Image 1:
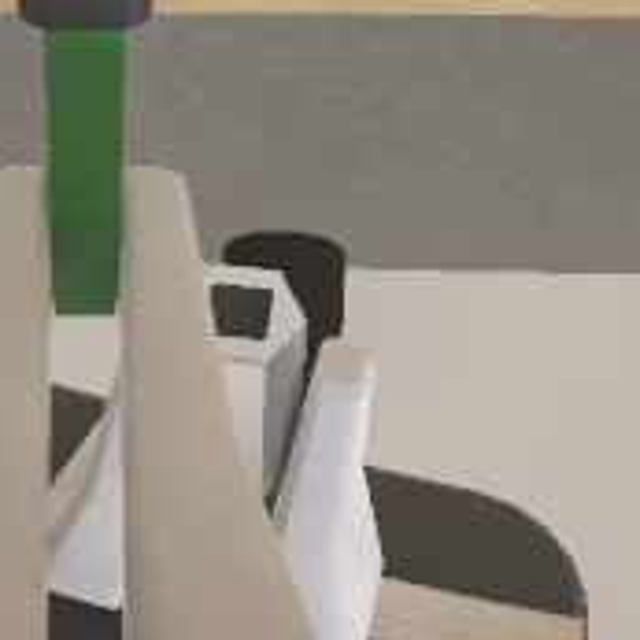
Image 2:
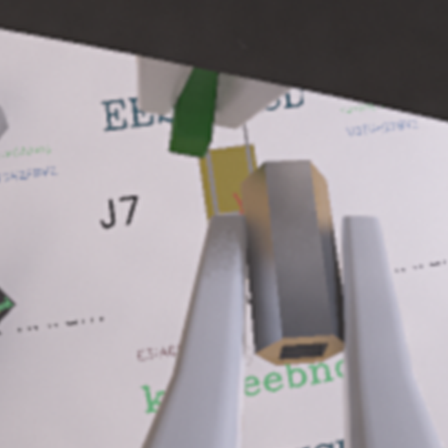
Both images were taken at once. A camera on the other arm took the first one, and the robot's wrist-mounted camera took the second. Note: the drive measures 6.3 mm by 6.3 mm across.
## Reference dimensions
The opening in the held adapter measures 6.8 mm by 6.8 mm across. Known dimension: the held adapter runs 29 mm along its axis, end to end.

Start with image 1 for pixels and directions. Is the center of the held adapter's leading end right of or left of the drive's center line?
right
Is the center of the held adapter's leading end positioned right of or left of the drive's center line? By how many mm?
right, 15.8 mm
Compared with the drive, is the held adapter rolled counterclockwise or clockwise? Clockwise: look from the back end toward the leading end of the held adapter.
counterclockwise
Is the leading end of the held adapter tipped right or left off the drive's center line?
left
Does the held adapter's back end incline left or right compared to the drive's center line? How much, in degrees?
right, 6.3°
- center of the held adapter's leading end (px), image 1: [238, 311]
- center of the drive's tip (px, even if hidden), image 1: [85, 292]
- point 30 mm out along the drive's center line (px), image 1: [85, 432]
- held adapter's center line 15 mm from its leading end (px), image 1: [239, 391]
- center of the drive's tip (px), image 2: [189, 147]
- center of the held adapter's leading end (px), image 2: [283, 179]
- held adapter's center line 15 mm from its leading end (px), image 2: [293, 263]
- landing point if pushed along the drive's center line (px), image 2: [284, 164]
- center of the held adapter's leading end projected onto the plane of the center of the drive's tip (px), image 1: [241, 294]
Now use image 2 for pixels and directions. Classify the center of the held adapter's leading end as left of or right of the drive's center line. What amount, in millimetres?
right, 15.5 mm
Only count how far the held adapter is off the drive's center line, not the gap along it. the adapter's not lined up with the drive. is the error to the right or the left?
to the right
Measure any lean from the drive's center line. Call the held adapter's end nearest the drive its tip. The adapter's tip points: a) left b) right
a
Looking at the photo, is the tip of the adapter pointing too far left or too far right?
It's pointing too far left.
